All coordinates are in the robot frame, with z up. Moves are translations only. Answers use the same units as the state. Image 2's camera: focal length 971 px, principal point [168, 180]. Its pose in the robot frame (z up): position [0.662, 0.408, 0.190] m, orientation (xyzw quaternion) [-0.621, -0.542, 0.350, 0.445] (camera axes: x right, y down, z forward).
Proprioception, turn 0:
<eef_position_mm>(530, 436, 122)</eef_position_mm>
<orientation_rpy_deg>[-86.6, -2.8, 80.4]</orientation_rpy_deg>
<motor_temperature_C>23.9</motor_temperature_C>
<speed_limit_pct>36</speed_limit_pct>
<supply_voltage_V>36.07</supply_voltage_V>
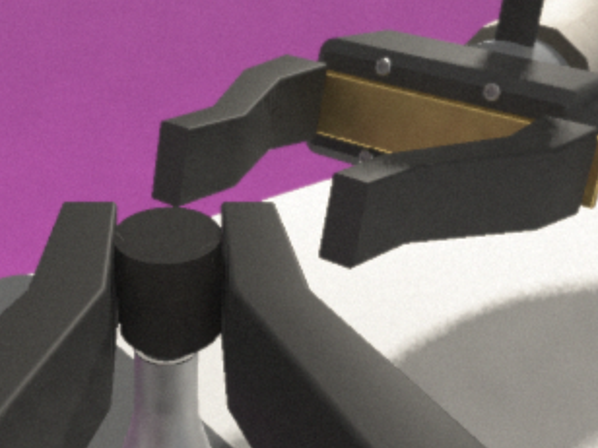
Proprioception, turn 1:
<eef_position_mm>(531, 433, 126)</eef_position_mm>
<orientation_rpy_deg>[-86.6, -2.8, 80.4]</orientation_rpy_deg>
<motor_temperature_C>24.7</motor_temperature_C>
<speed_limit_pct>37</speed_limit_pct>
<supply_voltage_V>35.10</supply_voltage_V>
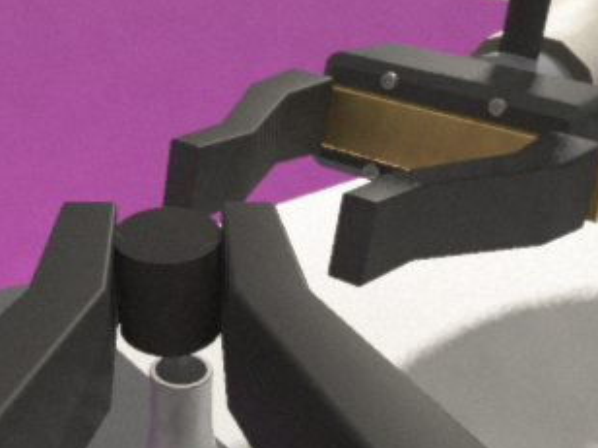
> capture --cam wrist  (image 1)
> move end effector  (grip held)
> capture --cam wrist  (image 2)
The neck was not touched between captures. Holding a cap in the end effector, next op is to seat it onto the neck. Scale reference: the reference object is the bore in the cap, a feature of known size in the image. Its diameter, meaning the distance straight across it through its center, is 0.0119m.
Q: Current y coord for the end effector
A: 433
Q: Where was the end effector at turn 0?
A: (530, 436, 122)
